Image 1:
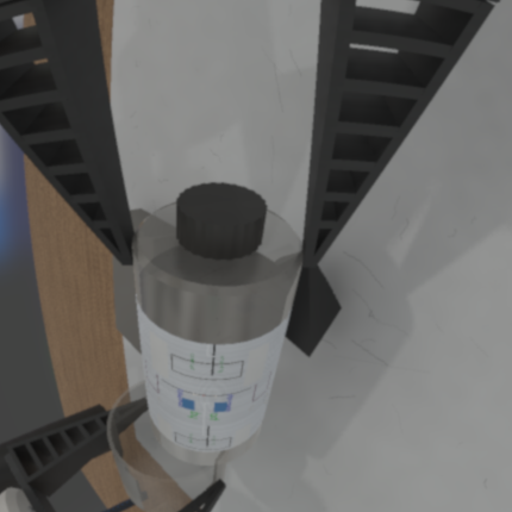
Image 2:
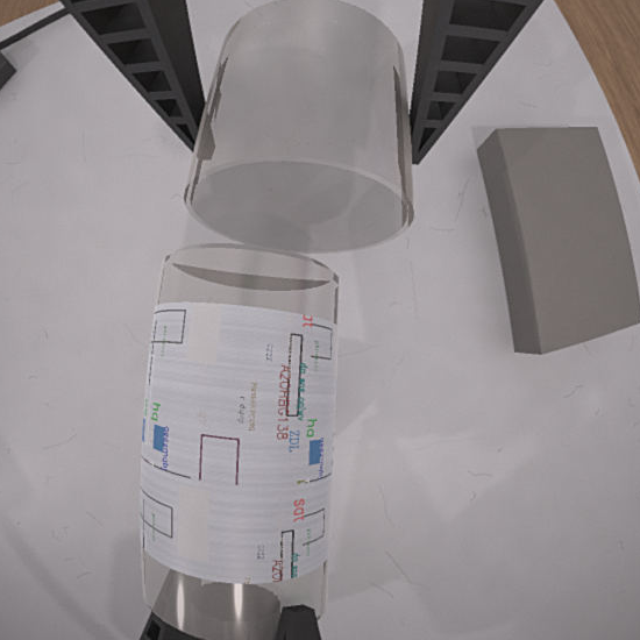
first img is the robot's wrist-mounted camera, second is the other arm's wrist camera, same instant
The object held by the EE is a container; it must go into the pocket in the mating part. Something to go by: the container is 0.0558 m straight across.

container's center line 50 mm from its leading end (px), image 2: (238, 433)
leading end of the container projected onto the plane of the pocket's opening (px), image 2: (255, 231)
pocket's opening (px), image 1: (168, 424)
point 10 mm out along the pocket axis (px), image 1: (168, 414)
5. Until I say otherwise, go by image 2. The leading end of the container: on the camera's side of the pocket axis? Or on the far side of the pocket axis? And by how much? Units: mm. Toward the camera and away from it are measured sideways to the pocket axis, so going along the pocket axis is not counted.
far side, 15.2 mm
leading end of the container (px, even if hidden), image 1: (205, 417)
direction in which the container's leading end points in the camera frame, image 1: [-0.11, 0.71, 0.70]
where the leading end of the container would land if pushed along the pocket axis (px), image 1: (205, 431)
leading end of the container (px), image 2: (251, 271)
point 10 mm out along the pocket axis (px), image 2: (295, 249)
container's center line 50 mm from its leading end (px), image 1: (210, 352)
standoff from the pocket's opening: 13.5 mm
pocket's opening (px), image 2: (298, 217)
